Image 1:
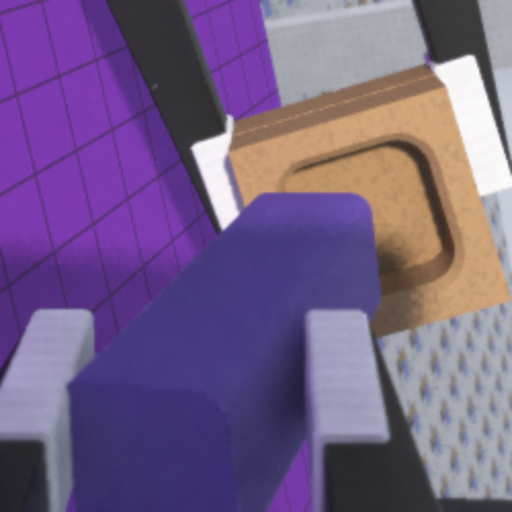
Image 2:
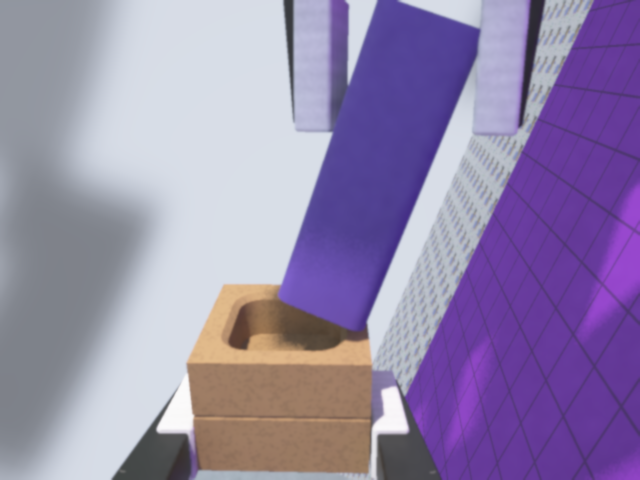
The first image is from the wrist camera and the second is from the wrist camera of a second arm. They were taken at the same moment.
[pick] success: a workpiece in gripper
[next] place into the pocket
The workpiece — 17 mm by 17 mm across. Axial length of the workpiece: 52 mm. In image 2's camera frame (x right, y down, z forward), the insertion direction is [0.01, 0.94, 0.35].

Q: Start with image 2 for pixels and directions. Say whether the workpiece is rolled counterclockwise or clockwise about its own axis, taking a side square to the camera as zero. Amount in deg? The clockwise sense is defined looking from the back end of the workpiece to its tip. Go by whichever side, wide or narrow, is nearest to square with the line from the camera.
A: 3° clockwise
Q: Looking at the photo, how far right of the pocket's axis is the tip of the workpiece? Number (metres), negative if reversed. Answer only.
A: 0.0079
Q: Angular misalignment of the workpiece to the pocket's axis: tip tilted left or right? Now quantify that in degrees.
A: 19° left
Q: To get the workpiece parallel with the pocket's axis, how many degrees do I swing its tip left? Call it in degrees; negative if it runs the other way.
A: -19
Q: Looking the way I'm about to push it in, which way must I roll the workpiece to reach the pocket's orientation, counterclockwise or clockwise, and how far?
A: Counterclockwise, 11°.
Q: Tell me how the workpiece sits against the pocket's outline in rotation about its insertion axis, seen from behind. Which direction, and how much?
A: Clockwise, 11 degrees
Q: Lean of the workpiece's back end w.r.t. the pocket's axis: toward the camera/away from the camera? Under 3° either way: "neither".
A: neither
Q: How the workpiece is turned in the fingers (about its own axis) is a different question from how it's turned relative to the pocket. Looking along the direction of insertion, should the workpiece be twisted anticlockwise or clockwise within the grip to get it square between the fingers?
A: clockwise
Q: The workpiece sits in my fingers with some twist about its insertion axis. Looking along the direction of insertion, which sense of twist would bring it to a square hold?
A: Clockwise
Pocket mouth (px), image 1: [369, 226]
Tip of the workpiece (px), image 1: [315, 252]
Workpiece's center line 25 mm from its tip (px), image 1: [252, 336]
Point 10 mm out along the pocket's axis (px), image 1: [375, 248]
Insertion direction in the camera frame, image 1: [0.06, -0.10, 0.99]
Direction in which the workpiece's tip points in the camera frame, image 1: [0.36, -0.18, 0.91]
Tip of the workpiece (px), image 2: [327, 298]
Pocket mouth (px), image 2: [287, 318]
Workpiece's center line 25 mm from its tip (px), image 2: [372, 178]
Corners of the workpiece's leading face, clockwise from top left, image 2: [298, 267], [374, 298], [362, 335], [273, 298]
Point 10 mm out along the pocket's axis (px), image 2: [285, 271]
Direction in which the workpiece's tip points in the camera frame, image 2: [-0.31, 0.89, 0.34]
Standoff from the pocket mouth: 0.0044 m
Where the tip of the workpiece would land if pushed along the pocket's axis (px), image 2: [327, 318]
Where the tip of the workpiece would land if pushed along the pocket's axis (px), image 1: [314, 242]
